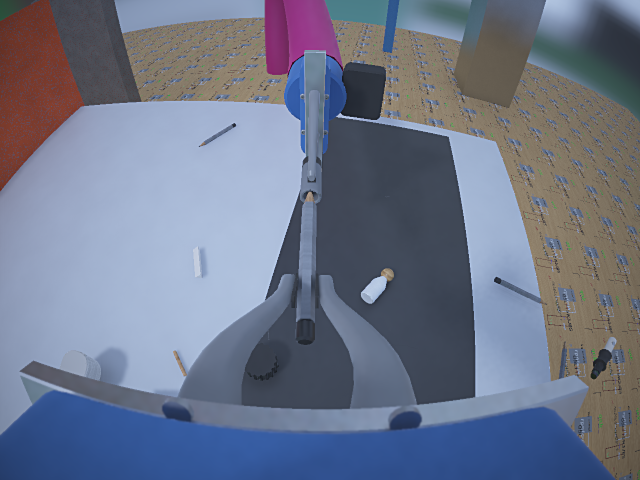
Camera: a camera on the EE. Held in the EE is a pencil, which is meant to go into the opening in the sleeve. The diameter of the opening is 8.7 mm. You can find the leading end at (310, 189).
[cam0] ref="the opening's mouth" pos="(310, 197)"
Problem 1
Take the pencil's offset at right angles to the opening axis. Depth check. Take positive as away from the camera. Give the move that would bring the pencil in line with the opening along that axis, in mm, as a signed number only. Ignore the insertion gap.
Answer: +9.9

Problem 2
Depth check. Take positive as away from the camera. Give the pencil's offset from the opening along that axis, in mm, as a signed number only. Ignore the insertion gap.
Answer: -9.9
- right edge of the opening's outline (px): (318, 197)
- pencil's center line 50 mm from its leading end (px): (307, 264)
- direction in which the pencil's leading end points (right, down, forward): [0.00, -0.76, 0.64]
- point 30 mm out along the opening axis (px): (309, 236)
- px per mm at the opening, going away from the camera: 1.3
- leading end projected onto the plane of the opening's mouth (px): (310, 184)
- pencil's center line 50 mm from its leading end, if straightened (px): (307, 264)
